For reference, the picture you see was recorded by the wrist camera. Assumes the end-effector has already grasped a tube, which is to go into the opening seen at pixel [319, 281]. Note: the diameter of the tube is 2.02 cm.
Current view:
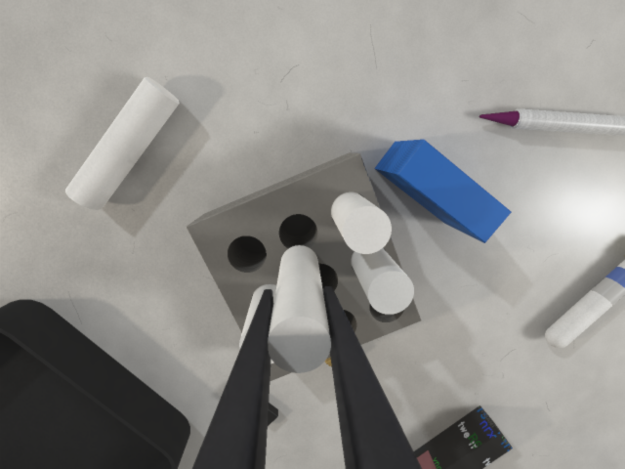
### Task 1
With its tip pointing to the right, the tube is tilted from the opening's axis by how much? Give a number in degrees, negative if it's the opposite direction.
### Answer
+1
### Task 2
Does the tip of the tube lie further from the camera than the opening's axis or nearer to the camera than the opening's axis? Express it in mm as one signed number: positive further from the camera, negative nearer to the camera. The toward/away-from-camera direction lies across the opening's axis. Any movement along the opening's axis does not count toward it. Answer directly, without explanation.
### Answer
-12.9
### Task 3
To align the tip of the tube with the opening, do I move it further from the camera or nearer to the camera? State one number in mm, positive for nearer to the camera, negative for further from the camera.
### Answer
-12.9
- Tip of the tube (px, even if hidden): [299, 262]
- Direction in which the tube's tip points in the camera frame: [-0.05, -0.24, 0.97]
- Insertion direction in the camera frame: [-0.06, -0.23, 0.97]
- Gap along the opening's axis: 1.9 mm
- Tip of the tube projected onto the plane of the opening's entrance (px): [299, 261]
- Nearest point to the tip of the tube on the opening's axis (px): [319, 282]
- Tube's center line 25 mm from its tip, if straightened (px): [300, 280]
